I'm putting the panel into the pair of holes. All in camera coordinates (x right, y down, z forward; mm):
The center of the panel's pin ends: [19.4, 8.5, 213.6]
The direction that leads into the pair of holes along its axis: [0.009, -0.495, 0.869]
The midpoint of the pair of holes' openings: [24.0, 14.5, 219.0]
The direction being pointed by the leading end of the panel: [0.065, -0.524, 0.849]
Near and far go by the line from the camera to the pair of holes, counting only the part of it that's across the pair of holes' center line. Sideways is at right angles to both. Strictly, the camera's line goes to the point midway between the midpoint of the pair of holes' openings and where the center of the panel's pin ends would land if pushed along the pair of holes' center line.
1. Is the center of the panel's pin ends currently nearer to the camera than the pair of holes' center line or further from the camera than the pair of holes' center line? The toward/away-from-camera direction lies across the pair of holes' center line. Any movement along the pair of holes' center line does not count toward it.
nearer

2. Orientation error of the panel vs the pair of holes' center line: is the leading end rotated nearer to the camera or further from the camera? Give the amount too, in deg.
1° nearer

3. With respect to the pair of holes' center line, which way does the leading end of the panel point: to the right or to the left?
right

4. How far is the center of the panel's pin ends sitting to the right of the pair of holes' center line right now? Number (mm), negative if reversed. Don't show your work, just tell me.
-3.2
